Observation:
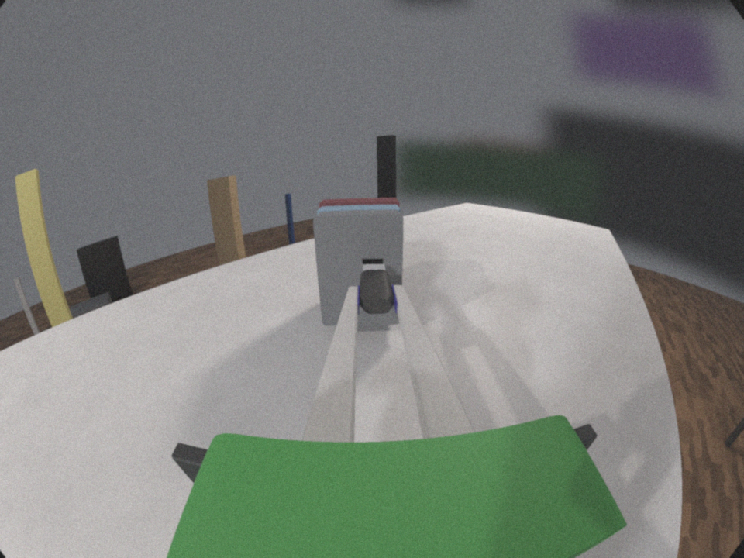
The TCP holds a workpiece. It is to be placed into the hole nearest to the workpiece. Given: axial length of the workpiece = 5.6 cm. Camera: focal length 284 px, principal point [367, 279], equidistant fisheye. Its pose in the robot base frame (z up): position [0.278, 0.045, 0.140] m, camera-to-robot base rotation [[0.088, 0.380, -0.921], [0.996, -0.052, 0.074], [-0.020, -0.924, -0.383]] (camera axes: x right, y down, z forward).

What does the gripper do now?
It's lined up and straight, so slide it straight in.
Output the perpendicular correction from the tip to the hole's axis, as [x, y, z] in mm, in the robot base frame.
[0.0, -0.2, -0.2]
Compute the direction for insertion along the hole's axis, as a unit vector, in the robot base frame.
[-1.00, 0.07, 0.00]
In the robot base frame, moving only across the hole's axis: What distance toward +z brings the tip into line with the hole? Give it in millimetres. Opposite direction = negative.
-0.2
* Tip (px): [373, 270]
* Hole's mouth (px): [372, 265]
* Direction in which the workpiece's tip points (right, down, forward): [-0.01, -0.39, 0.92]
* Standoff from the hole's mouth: 11.1 mm
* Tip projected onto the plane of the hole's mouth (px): [373, 265]
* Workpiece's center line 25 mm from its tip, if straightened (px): [375, 283]
